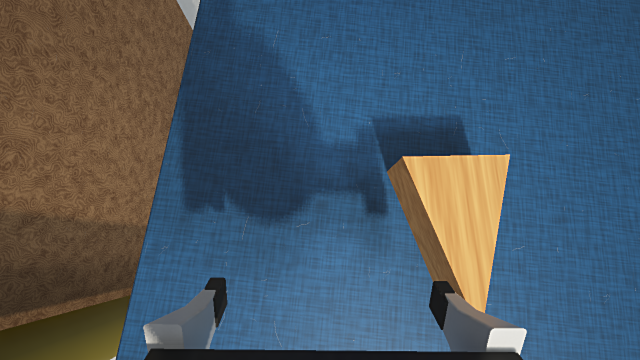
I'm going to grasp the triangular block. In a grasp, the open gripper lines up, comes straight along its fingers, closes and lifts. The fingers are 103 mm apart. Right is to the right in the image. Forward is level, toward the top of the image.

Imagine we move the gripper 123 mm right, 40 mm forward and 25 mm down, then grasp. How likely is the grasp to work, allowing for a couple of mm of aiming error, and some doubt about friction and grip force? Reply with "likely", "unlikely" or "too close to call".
unlikely

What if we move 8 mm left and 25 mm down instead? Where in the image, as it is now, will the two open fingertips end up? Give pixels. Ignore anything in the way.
(224, 284) and (400, 287)

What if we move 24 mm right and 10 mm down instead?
(276, 287) and (465, 290)
